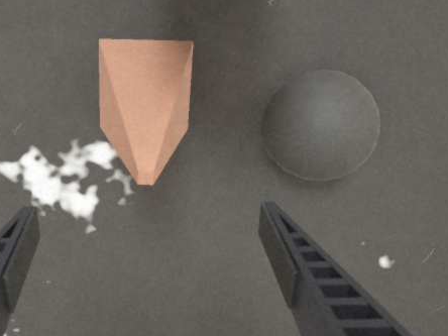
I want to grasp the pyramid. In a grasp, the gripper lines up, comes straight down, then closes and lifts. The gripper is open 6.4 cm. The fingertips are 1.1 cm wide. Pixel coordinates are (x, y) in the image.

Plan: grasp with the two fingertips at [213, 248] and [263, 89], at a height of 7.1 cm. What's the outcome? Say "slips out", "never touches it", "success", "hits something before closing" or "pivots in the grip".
never touches it
